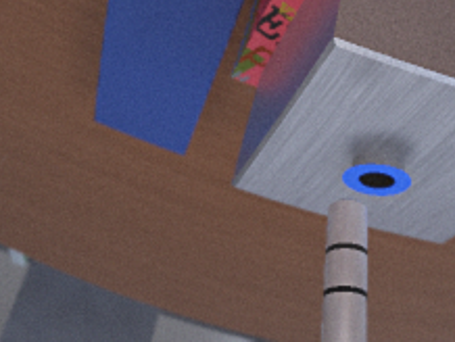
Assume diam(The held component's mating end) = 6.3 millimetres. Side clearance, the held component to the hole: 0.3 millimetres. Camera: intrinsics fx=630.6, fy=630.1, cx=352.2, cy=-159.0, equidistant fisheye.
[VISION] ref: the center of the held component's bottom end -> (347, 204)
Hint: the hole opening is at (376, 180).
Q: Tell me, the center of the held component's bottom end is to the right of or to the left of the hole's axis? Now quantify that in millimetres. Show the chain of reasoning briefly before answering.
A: Leading end at (347, 204), hole at (376, 180)
Gap along the axis ≈ 11.2 mm
Pushed straight in, it lands at (355, 149)
Its miss has a component of 24.9 px to the left
Scale that way ≈ 5.57 px/mm
Offset = 24.9 / 5.57 = 4.5 mm
Answer: 4.5 mm left
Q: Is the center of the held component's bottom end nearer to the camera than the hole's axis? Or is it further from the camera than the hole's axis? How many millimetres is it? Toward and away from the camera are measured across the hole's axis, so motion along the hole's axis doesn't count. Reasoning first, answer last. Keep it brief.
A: Leading end at (347, 204), hole at (376, 180)
Gap along the axis ≈ 11.2 mm
Pushed straight in, it lands at (355, 149)
Its miss has a component of 29.0 px nearer to the camera
Scale that way ≈ 2.6 px/mm
Offset = 29.0 / 2.6 = 11.2 mm
Answer: 11.2 mm nearer
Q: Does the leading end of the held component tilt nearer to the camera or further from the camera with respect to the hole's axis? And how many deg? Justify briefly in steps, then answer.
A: Leading end at (347, 204)
20 mm back along its center line: (344, 314)
If it were straight, that would be at (332, 316)
The difference has a component of 3.1 px nearer to the camera
At about 1.66 px/mm, that's 3.1 / 1.66 = 1.9 mm
Its back end leans asin(1.9 / 20) = 5° that way, so its leading end points further from the camera
Answer: 5 deg further
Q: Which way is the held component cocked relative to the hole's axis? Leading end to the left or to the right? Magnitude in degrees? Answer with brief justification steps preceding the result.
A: Leading end at (347, 204)
20 mm back along its center line: (344, 314)
If it were straight, that would be at (332, 316)
The difference has a component of 12.3 px to the right
At about 6.92 px/mm, that's 12.3 / 6.92 = 1.8 mm
Its back end leans asin(1.8 / 20) = 5° that way, so its leading end points to the left
Answer: 5 deg left
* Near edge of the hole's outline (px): (378, 172)
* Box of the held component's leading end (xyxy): [334, 198, 361, 211]
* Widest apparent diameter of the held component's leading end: 27 px
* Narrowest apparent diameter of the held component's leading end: 13 px
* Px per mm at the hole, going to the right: 5.4
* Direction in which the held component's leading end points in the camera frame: [0.02, -0.44, 0.90]
